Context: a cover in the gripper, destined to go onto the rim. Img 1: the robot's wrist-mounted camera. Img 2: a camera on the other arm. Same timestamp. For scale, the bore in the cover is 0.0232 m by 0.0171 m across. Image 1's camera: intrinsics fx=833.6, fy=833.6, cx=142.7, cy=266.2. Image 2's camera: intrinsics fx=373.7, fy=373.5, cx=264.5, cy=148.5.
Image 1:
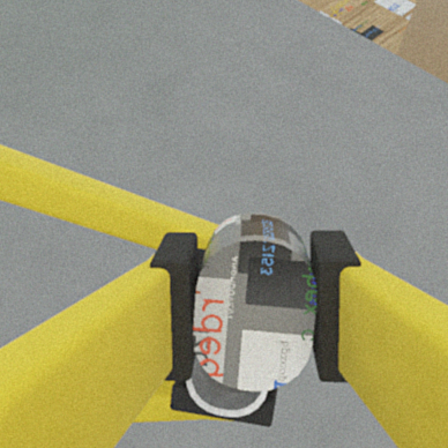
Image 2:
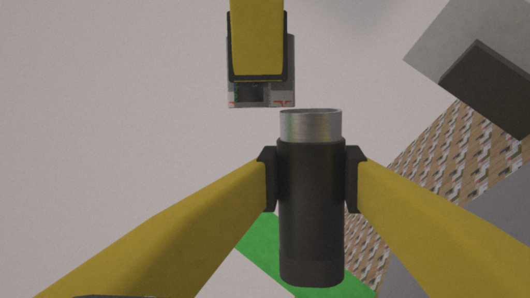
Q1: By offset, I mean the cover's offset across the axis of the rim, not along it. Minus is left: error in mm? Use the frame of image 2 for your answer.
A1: -18.2 mm
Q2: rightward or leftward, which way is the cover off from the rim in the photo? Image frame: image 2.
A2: leftward
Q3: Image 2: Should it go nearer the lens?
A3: Yes
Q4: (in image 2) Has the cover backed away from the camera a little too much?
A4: Yes
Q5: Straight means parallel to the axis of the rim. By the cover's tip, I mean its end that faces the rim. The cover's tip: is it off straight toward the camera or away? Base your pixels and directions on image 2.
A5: Toward, by 6°.
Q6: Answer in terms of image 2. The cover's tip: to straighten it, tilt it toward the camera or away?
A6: Away, by 6°.
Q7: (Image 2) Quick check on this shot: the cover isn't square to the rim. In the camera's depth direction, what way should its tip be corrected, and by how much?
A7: Away from the camera, 6°
